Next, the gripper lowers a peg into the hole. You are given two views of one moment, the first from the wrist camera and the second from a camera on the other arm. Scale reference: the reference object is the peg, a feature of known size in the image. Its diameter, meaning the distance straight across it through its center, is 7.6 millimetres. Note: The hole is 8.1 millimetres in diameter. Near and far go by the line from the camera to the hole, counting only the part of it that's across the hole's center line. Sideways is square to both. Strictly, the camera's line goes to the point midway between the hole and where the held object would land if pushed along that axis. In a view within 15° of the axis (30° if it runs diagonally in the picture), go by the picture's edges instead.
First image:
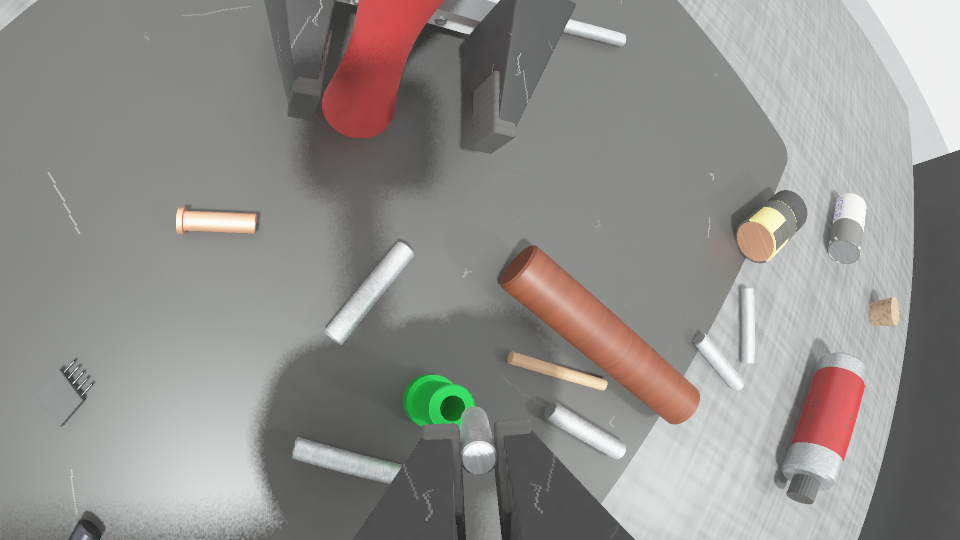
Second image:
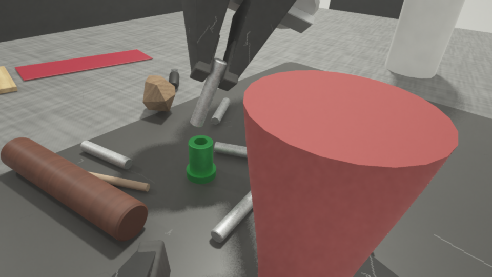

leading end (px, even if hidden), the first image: [474, 418]
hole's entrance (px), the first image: [452, 408]
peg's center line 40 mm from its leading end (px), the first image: [478, 458]
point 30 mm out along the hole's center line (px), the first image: [492, 421]
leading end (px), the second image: [196, 124]
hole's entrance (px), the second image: [200, 141]
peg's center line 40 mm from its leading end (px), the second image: [220, 61]
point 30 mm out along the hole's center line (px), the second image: [199, 96]
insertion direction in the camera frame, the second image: [-0.07, 0.84, 0.53]
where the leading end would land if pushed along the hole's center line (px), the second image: [196, 139]
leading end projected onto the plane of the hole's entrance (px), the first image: [461, 414]
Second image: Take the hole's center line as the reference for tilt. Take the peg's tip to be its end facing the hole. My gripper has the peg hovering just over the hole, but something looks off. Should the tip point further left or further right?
Further right.
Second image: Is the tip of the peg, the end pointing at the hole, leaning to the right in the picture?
No
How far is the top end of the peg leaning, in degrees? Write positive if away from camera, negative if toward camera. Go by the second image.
+2.9°
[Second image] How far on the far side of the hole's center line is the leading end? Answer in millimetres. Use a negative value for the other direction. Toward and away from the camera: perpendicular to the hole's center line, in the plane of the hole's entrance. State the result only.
2.2
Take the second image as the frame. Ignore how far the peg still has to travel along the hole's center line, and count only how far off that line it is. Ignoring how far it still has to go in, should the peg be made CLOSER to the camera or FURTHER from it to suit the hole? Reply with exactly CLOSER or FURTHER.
CLOSER
